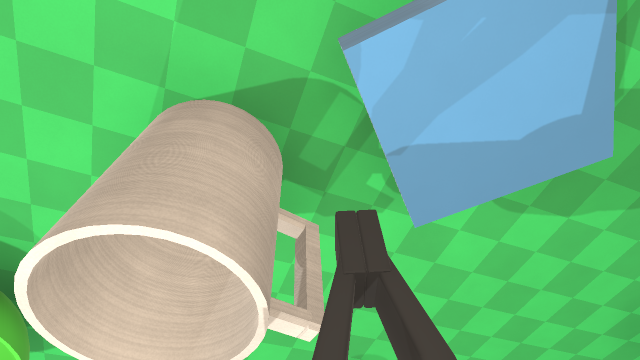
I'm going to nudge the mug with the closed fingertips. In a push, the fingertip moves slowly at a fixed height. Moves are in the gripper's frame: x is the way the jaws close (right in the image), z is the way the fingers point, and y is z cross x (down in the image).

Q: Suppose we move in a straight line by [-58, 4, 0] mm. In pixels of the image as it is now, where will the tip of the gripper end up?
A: [224, 243]

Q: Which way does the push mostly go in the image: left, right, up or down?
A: left

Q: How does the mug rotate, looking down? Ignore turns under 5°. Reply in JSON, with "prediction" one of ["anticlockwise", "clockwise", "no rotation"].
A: {"prediction": "no rotation"}

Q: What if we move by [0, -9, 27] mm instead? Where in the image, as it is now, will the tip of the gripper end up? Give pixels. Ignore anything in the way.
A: [348, 174]

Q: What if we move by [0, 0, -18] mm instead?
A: [360, 262]

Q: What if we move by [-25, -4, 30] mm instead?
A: [297, 181]
